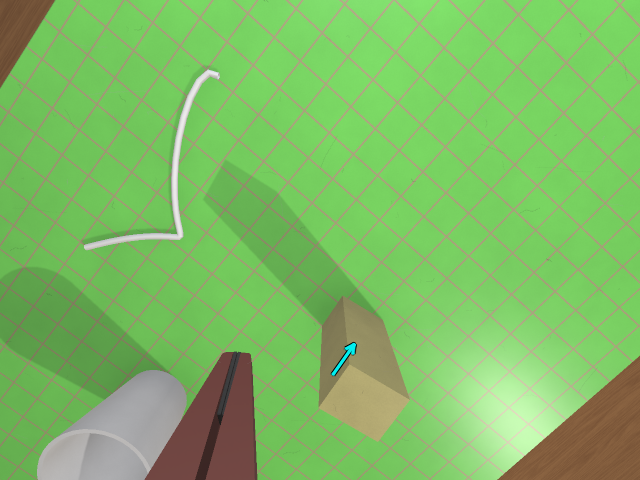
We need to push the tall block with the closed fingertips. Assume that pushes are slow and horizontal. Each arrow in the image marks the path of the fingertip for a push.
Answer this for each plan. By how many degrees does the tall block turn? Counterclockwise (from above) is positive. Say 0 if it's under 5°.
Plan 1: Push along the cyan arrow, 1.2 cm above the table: 14
